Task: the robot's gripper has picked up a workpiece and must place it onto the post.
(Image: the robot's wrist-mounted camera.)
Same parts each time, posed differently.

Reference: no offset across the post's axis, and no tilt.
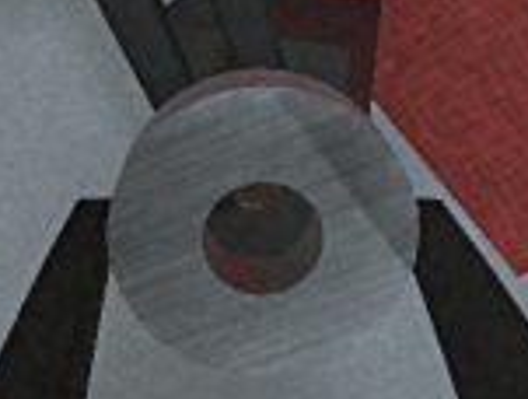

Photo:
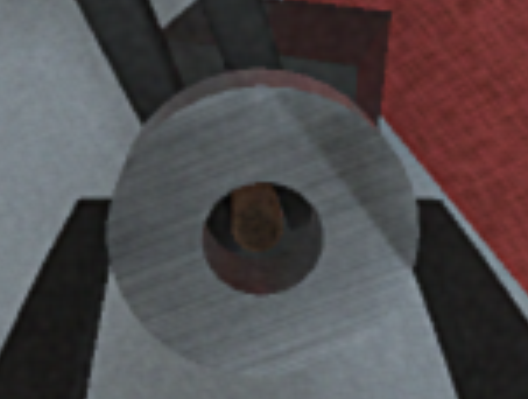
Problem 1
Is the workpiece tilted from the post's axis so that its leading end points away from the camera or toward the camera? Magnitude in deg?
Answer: 0 degrees

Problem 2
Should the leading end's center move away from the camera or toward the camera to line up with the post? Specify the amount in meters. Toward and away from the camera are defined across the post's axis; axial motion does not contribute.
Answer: 0.0044 m away

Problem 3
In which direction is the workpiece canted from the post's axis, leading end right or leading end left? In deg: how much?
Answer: 1 degree left
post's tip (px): x=258, y=230
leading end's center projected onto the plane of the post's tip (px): x=257, y=205
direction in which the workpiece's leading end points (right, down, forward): [0.00, -0.32, 0.95]

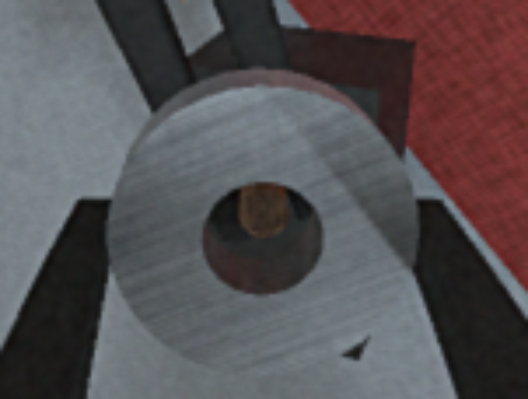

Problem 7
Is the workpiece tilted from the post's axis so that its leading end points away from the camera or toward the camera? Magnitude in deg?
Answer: 4 degrees toward

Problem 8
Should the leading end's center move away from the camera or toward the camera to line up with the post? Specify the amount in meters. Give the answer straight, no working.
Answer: 0.0027 m away

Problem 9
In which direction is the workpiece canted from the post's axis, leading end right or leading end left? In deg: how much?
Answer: 3 degrees left
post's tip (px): x=263, y=215
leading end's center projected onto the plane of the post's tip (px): x=257, y=200
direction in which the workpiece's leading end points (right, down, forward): [0.00, -0.32, 0.95]

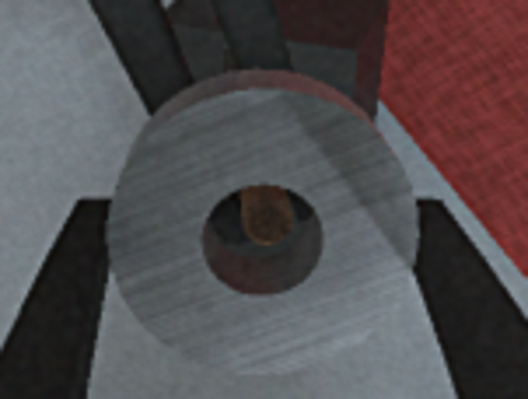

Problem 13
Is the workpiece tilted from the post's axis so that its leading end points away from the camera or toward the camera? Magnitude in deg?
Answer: 0 degrees

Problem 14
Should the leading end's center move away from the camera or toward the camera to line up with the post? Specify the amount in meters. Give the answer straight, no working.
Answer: 0.0044 m away

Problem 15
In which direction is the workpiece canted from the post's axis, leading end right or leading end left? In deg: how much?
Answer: 0 degrees
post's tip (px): x=268, y=223
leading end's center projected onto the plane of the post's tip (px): x=256, y=200
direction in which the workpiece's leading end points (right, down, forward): [0.01, -0.34, 0.94]

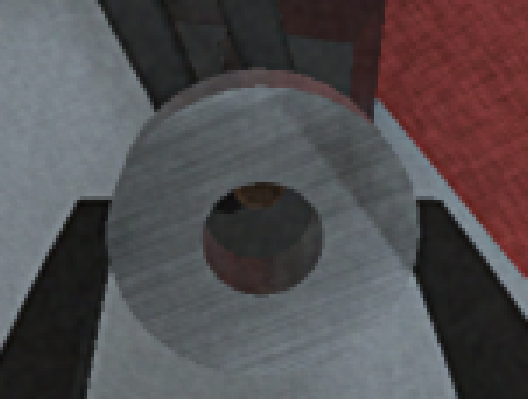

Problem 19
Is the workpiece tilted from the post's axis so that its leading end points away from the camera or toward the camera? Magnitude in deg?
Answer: 0 degrees

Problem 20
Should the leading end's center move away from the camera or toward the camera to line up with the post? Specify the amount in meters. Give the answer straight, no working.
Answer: 0.0027 m toward

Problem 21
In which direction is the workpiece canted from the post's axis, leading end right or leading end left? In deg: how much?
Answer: 0 degrees
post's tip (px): x=259, y=186
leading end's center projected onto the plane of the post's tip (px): x=256, y=202
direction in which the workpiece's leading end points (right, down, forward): [0.00, -0.32, 0.95]

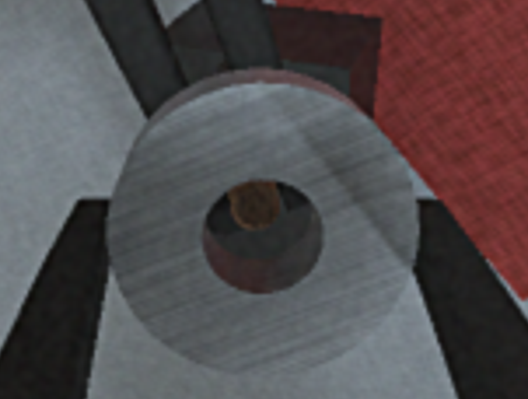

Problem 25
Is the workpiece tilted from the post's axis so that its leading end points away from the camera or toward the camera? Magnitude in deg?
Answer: 0 degrees

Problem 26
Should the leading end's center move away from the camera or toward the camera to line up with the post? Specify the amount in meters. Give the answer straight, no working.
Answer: 0.0017 m away

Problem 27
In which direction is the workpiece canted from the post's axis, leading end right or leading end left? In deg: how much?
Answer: 0 degrees
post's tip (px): x=255, y=208
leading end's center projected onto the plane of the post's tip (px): x=256, y=198
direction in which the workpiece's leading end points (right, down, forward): [0.00, -0.29, 0.96]

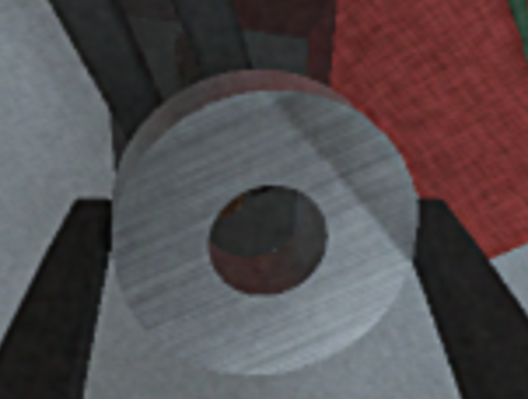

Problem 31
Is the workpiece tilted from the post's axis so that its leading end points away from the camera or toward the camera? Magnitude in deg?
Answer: 2 degrees toward

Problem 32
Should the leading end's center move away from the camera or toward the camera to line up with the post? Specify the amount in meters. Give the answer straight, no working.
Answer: 0.0027 m toward

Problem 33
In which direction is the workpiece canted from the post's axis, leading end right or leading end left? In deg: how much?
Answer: 4 degrees left
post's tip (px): x=221, y=195
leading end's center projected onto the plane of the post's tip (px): x=250, y=203
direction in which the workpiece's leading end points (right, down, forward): [-0.13, -0.35, 0.93]
